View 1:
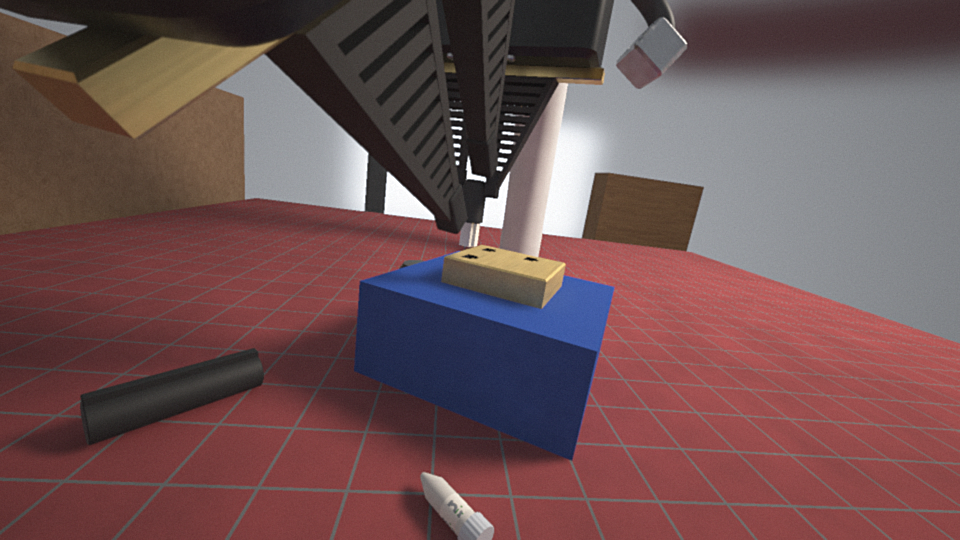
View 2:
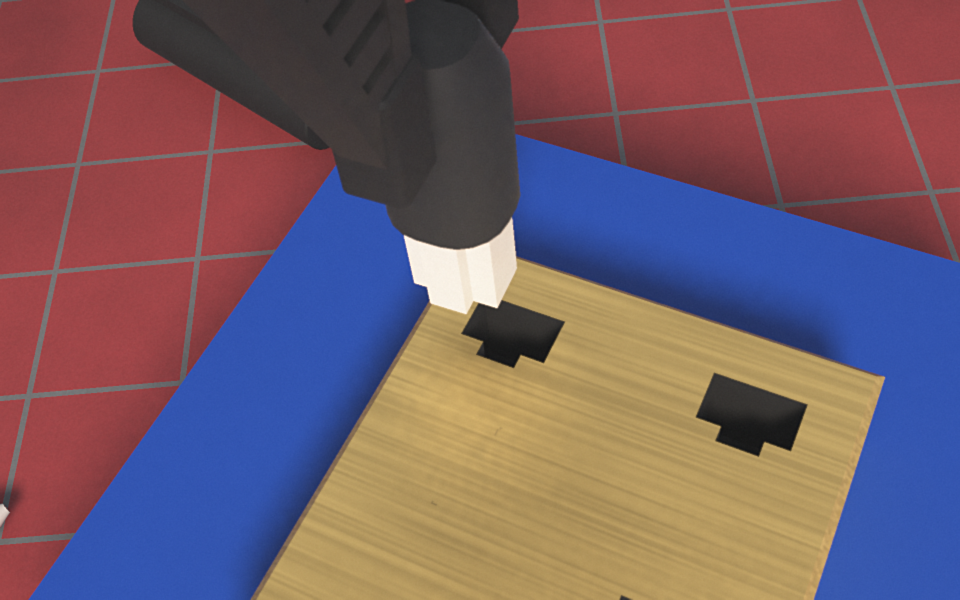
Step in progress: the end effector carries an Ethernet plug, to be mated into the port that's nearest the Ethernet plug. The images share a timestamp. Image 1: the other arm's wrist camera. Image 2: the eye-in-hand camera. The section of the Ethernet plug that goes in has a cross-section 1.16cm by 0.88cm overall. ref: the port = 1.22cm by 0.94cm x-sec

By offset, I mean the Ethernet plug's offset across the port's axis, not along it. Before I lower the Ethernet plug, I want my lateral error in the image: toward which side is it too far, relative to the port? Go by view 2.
The left.

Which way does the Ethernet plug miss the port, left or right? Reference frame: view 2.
left

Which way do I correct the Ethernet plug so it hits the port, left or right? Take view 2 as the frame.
right

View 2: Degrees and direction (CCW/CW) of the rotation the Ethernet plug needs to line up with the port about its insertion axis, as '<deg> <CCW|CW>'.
2 CW

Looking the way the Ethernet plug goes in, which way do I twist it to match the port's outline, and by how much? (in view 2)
Clockwise, 2°

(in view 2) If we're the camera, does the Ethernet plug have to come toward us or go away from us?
toward us
